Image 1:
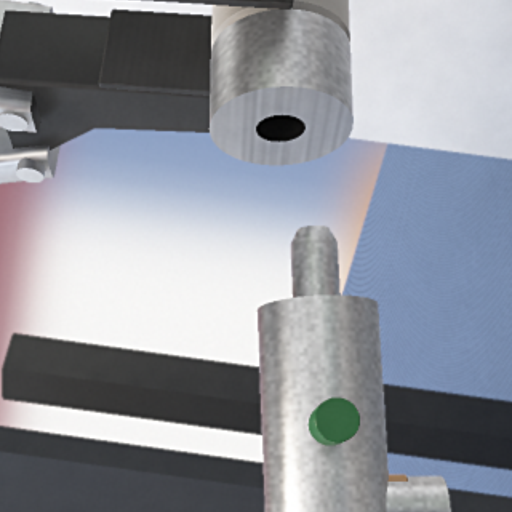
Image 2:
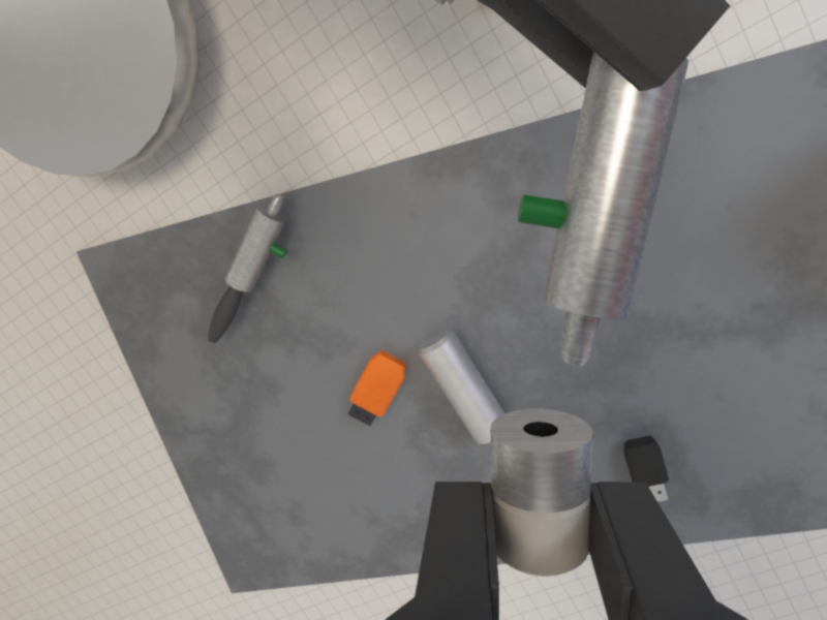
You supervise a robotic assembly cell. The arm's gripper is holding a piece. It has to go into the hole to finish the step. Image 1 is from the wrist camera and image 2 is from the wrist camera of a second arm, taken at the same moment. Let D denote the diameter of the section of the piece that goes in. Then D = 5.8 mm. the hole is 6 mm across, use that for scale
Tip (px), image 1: (313, 229)
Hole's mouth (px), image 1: (280, 128)
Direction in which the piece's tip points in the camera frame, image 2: [-0.15, 0.96, 0.21]
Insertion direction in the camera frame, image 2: [0.04, 0.97, 0.25]
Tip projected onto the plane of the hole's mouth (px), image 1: (311, 154)
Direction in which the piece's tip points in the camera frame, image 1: [-0.02, -0.99, 0.17]
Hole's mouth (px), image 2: (540, 429)
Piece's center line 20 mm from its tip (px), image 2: (597, 249)
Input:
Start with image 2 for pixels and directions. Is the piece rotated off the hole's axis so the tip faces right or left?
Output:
Left
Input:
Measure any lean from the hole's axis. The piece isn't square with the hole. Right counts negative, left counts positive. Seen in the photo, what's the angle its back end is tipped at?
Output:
-10°
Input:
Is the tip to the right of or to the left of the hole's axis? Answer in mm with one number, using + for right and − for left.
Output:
+5
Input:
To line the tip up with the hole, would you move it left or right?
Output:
Left
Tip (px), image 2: (573, 361)
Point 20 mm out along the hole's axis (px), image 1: (281, 277)
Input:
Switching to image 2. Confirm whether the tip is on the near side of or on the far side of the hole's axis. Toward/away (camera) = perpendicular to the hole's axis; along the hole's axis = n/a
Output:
Far side
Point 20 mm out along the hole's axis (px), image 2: (541, 318)
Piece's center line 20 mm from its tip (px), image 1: (321, 389)
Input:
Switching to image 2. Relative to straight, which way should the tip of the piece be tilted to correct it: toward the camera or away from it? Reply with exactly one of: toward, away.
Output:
away
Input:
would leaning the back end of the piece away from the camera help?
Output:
no
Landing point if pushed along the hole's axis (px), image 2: (571, 418)
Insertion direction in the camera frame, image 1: [0.05, -0.94, 0.35]
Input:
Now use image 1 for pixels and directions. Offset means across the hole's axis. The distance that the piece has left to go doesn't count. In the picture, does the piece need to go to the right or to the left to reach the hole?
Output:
It needs to go to the left.
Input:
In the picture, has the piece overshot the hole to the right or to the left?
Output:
It has overshot to the right.
